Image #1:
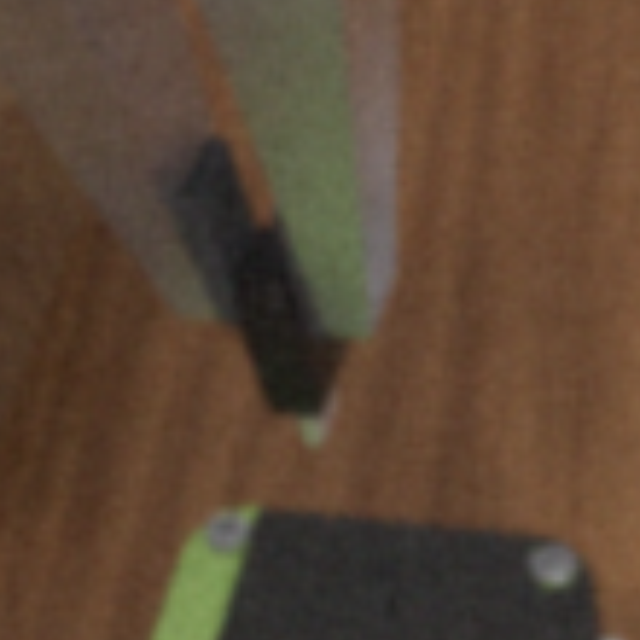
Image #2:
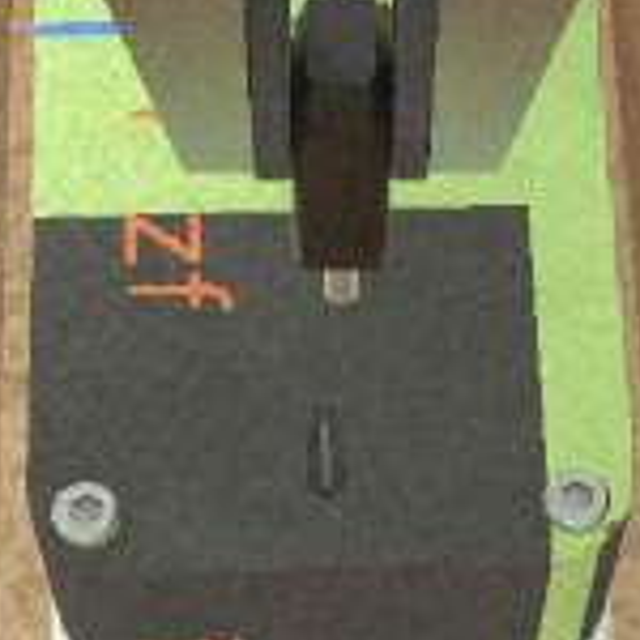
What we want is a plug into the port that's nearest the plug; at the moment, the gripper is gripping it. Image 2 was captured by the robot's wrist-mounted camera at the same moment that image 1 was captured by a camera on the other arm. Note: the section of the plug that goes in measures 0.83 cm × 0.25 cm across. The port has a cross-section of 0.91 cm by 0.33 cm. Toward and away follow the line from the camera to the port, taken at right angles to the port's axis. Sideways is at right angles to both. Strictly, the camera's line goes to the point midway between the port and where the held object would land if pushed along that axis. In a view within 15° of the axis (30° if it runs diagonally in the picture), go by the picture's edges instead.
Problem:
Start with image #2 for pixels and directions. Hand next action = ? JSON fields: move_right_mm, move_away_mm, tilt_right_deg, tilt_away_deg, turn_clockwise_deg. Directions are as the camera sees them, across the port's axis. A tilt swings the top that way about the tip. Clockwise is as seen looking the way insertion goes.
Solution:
{"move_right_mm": -1.4, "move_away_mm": 1.5, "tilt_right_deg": 0, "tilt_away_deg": 0, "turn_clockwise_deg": -2}
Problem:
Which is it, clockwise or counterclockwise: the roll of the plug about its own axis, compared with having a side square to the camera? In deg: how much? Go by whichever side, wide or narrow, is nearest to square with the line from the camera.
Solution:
0°
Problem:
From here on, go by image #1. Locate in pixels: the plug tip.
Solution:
[322, 417]
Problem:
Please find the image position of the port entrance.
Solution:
[383, 593]
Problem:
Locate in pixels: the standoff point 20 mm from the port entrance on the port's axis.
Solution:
[353, 499]
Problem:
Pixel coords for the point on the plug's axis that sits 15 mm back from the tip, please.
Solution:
[292, 328]
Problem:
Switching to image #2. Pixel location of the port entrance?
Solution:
[325, 450]
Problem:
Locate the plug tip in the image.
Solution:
[341, 258]
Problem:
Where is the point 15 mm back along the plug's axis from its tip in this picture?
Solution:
[341, 138]
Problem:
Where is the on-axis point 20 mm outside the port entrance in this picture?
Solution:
[323, 333]
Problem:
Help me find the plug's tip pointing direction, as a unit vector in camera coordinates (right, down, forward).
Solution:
[0.00, 0.36, 0.93]
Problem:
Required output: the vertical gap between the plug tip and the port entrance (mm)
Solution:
33.3
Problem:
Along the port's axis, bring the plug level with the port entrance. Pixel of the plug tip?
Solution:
[341, 465]
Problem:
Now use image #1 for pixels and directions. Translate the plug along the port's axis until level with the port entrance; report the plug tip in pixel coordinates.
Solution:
[376, 582]
